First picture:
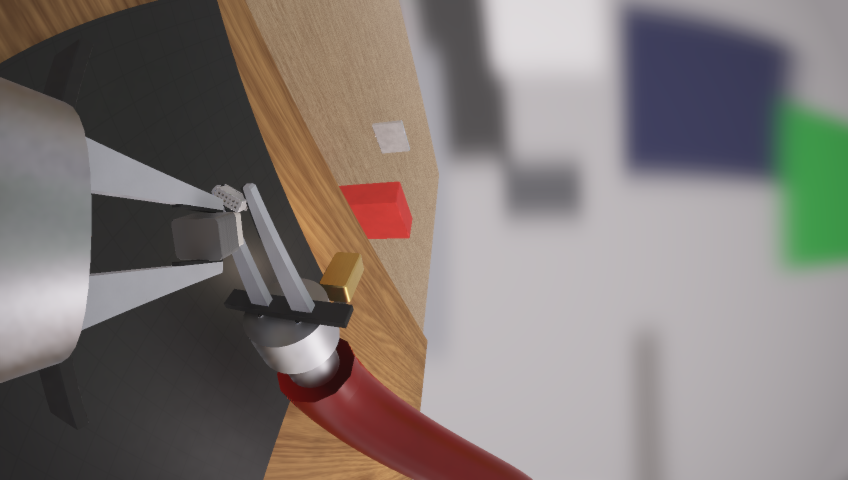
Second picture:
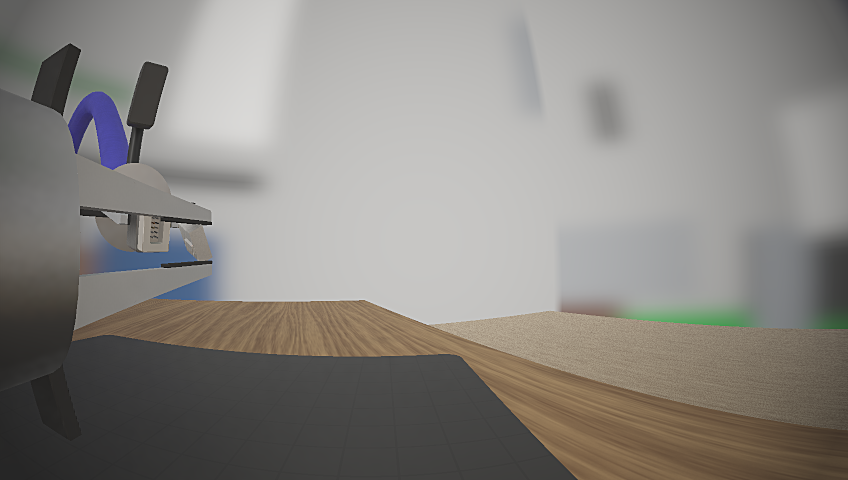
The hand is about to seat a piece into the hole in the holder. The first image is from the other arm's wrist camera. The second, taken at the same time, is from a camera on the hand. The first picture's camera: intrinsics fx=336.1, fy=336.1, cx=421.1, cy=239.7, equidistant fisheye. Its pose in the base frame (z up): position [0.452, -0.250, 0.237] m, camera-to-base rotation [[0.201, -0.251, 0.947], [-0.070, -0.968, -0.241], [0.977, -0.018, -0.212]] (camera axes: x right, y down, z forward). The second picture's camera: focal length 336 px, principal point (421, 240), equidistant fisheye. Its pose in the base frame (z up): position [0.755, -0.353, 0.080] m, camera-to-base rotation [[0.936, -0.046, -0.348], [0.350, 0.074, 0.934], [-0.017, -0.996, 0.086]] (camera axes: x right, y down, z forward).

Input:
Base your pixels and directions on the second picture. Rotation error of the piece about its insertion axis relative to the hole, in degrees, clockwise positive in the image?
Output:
-31

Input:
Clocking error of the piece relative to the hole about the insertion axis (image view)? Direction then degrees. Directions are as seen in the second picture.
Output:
CCW 31 deg

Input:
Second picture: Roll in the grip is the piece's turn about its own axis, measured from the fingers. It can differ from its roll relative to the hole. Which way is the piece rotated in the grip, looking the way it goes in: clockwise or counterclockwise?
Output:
counterclockwise

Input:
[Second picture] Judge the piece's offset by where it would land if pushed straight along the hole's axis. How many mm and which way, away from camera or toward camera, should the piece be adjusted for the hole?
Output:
13.9 mm toward the camera.

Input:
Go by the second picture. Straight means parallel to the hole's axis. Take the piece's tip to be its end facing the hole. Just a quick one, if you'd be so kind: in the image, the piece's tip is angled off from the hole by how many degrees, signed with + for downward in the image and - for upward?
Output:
-13°
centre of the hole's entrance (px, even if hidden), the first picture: (221, 228)
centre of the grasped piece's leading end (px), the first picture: (227, 199)
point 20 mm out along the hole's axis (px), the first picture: (239, 221)
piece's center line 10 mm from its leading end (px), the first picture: (232, 198)
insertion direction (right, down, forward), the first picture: [0.00, 0.24, -0.97]
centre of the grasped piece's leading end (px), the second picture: (187, 233)
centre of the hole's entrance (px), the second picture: (157, 226)
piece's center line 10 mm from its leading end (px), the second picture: (195, 240)
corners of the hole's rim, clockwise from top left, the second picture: (152, 207), (165, 208), (162, 243), (149, 243)
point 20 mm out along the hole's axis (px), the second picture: (172, 231)
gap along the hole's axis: 11.8 mm
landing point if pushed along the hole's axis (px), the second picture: (178, 230)
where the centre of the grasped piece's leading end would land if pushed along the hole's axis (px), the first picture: (215, 203)
